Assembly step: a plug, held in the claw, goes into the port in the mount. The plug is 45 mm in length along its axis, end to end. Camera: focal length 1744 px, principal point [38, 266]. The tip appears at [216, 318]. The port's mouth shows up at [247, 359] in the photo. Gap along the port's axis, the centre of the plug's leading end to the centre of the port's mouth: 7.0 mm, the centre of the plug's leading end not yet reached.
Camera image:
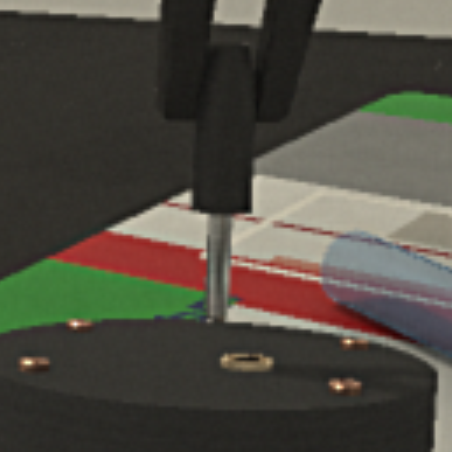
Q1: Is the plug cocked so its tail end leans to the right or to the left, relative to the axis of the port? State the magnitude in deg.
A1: 0°
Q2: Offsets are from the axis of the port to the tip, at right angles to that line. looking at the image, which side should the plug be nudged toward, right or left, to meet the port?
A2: right
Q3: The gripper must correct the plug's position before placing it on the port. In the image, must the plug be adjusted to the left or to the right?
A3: To the right
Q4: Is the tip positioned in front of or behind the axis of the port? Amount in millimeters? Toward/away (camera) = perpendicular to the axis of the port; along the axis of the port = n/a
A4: Can't tell exactly from this view: probably between 14 mm in front and 0 mm. A closer look or another angle would help.
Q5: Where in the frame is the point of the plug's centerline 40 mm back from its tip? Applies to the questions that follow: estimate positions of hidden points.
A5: [226, 77]
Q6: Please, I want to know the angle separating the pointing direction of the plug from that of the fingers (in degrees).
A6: 19°
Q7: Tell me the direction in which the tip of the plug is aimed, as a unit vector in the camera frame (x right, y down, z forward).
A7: [-0.03, 0.99, 0.13]
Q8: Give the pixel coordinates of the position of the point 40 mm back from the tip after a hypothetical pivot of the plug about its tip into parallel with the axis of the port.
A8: [227, 77]
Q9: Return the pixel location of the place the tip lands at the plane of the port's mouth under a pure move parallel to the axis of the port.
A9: [214, 360]
